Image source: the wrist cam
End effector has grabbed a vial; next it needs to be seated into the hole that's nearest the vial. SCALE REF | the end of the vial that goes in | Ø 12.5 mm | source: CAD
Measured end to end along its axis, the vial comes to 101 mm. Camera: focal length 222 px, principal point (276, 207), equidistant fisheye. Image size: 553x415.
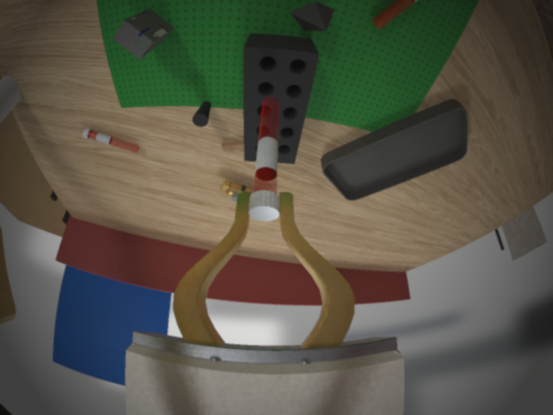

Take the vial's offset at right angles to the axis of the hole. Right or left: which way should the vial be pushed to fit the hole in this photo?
It should be pushed to the left.
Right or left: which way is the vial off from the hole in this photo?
It's off to the right.
